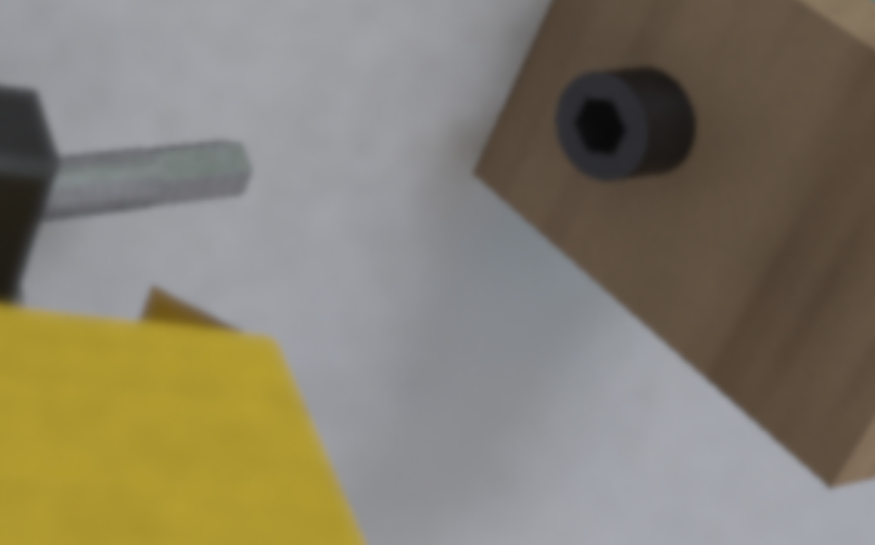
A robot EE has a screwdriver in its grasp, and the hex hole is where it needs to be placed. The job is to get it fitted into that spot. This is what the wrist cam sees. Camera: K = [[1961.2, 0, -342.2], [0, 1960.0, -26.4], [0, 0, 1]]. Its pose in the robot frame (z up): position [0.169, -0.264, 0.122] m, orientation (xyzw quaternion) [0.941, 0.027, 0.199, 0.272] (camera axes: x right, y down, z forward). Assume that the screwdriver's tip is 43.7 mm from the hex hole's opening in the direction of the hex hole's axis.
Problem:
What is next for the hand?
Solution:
It's lined up and straight, so guide it straight in.
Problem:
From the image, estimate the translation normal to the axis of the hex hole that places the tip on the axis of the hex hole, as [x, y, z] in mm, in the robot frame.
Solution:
[0.0, -0.2, 0.2]
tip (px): (235, 167)
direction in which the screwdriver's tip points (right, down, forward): [0.92, -0.06, 0.39]
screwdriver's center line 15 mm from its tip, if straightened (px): (93, 184)
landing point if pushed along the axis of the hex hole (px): (598, 123)
